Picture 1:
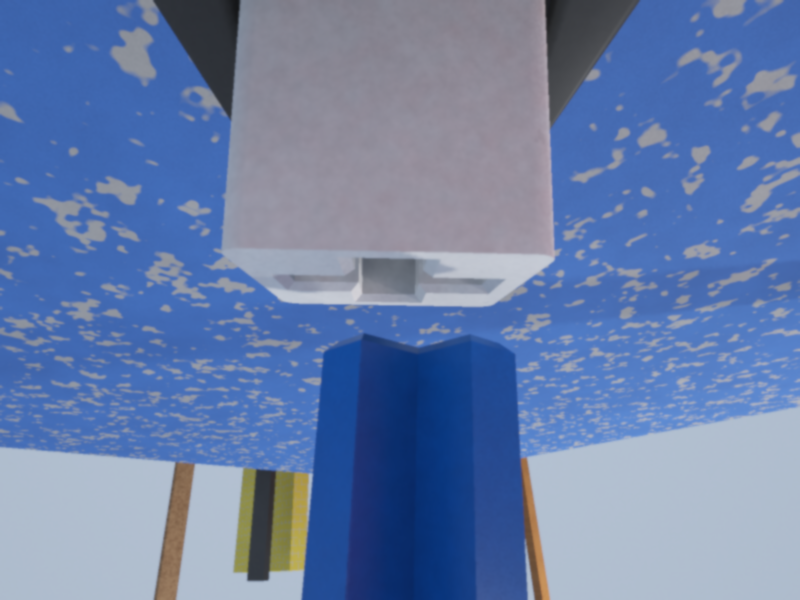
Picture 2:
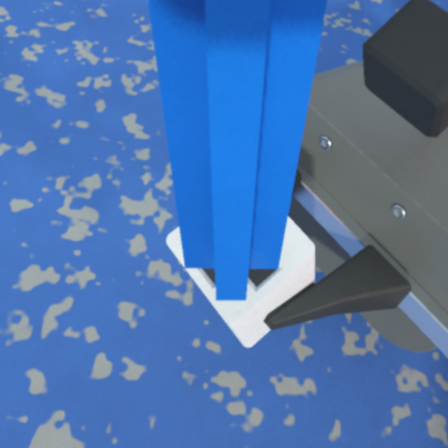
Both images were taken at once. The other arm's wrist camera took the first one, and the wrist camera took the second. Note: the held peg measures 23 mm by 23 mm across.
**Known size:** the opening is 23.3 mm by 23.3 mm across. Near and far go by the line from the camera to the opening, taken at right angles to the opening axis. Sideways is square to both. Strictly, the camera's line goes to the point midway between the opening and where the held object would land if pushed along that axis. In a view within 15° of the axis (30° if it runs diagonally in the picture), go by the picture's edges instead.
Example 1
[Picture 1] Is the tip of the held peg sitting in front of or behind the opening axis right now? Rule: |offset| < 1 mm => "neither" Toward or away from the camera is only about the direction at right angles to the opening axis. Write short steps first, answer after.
Picture 1: tip at [419, 354], opening at [388, 285]
Picture 2: tip at [232, 257], opening at [239, 243]
Let g be the gap along the axis, d the offset away from picture 1's camera, and s the offset to the right in picture 1
s ≈ 3.8 mm
In picture 1 it looks 8.5 mm out along the axis: 0.98 g + 0.19 d - 0.01 s = 8.5
In picture 2 it looks -2.9 mm across the axis (right is positive): -0.94 d + 0.35 s = -2.9
Solving: g = 7.8 mm, d = 4.5 mm
So: behind
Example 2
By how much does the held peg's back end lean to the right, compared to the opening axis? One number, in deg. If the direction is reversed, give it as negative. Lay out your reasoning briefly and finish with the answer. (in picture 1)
Tip at [419, 354]
20 mm back along its center line: [416, 534]
If it were straight, that would be at [418, 527]
The difference has a component of 3.0 px to the left
At about 8.91 px/mm, that's 3.0 / 8.91 = 0.3 mm
Its back end leans asin(0.3 / 20) = 1° that way, so its tip points to the right
So: -1
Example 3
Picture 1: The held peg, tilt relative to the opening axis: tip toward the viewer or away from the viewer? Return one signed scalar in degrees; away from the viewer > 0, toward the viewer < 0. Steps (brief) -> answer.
If it were straight, the held peg would be seen about 87° from end-on
It's seen about 76° from end-on
Its back end leans 87 - 76 = 11° toward the viewer, so its tip points away from the viewer
So: 11
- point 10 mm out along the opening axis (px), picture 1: [387, 371]
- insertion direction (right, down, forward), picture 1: [0.01, -0.99, 0.16]
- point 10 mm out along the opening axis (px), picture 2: [234, 231]
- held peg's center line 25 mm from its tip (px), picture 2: [233, 206]
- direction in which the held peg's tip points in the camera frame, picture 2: [-0.05, 0.63, 0.77]
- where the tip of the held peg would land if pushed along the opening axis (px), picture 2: [235, 265]
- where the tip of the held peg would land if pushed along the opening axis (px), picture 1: [420, 292]
